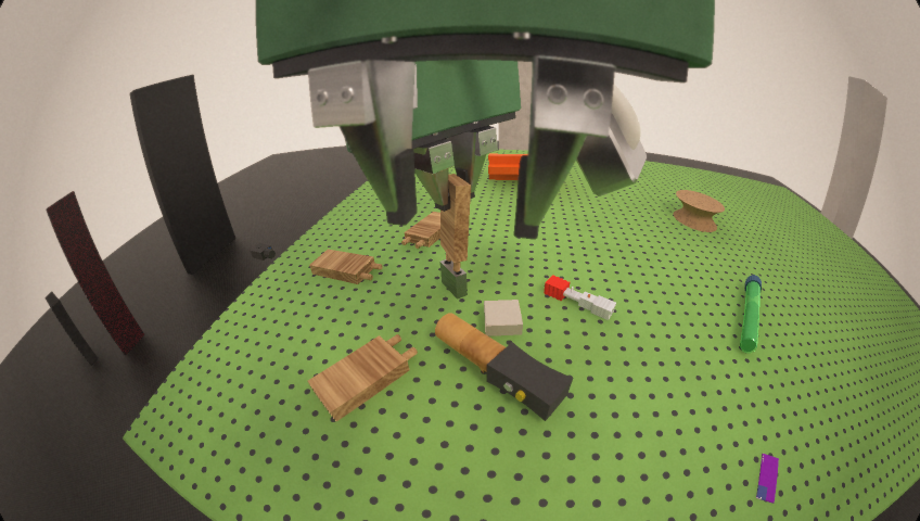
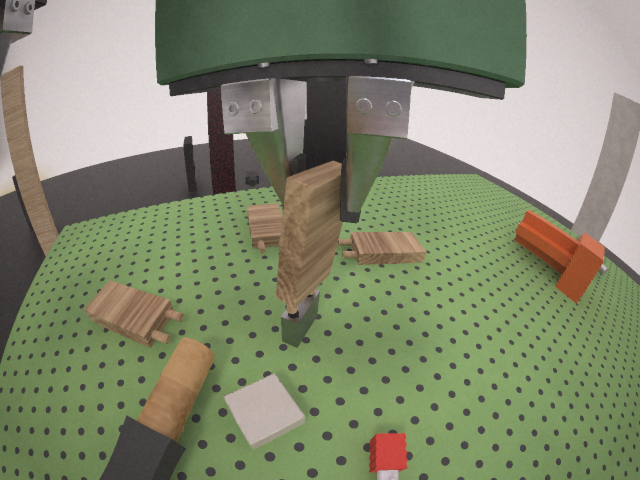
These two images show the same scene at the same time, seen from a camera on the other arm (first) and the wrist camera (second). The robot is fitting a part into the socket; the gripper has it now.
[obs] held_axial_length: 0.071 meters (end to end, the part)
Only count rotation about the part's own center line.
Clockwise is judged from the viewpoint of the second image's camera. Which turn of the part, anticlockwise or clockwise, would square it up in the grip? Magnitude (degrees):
19° anticlockwise
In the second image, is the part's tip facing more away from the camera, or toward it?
Away
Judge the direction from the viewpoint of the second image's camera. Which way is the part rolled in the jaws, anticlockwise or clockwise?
Clockwise
